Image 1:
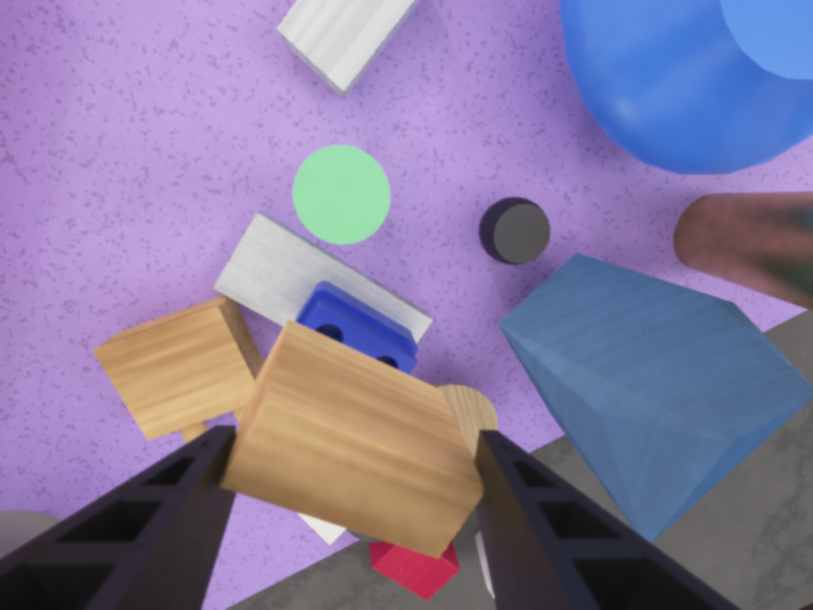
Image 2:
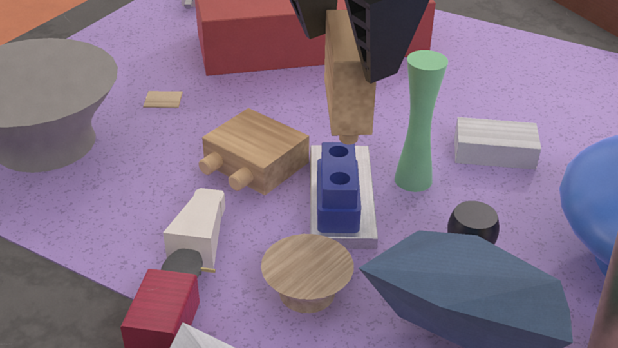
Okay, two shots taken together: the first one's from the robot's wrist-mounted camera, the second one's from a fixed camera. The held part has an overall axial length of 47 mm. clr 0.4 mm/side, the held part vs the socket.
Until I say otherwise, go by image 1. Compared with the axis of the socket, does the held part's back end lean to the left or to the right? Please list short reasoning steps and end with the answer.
Tip at (350, 366)
30 mm back along its center line: (356, 430)
If it were straight, that would be at (351, 427)
The difference has a component of 5.0 px to the right
At about 4.91 px/mm, that's 5.0 / 4.91 = 1.0 mm
Its back end leans asin(1.0 / 30) = 2° that way, so its tip points to the left
=> right
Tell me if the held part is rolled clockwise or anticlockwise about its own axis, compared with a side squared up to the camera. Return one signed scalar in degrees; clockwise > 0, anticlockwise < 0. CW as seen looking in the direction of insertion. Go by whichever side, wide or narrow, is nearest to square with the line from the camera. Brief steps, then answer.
Across its tip, its midline runs from (300, 343) to (396, 387)
Square to the camera, that would run from (295, 372) to (403, 360)
So it's rolled about 33° clockwise
=> 33
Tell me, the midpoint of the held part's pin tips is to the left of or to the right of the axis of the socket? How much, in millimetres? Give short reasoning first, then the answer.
Tip at (350, 366), socket at (356, 354)
Gap along the axis ≈ 18.9 mm
Pushed straight in, it lands at (349, 341)
Its miss has a component of 6.6 px to the left
Scale that way ≈ 3.21 px/mm
Offset = 6.6 / 3.21 = 2.1 mm
=> 2.1 mm left
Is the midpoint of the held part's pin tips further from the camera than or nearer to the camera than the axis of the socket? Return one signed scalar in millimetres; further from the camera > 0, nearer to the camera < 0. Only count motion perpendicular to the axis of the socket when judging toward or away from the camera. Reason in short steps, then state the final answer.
Image 1: tip at (350, 366), socket at (356, 354)
Image 2: tip at (346, 125), socket at (339, 164)
Let g be the gap along the axis, d the offset away from image 1's camera, and s the offset to the right in image 1
s ≈ -2.0 mm
In image 1 it looks 3.1 mm out along the axis: 0.39 g + 0.92 d + 0.02 s = 3.1
In image 2 it looks 17.8 mm out along the axis: 0.8 g - 0.36 d - 0.48 s = 17.8
Solving: g = 19.0 mm, d = -4.6 mm
=> -4.6
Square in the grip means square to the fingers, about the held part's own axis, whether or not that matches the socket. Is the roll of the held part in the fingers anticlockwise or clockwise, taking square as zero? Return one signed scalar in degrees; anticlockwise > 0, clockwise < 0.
-27
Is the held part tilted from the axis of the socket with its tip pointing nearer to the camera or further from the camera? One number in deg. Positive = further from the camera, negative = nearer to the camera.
-2
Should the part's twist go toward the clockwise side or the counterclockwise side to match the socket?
clockwise
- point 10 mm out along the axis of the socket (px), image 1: (357, 367)
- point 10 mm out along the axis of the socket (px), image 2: (340, 147)
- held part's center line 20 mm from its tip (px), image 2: (348, 88)
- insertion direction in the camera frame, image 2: [-0.01, 0.79, 0.61]
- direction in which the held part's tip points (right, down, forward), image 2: [-0.01, 0.76, 0.64]
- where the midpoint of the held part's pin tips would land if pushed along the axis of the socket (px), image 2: (344, 159)
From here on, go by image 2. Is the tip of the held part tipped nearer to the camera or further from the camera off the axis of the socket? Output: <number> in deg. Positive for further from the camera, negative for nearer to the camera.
3
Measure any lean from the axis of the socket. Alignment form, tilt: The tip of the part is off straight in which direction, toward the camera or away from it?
The tip is off straight by 3° away from the camera.
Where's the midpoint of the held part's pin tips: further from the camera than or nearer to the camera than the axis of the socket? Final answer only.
further
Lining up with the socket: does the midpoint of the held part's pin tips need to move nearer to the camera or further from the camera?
nearer
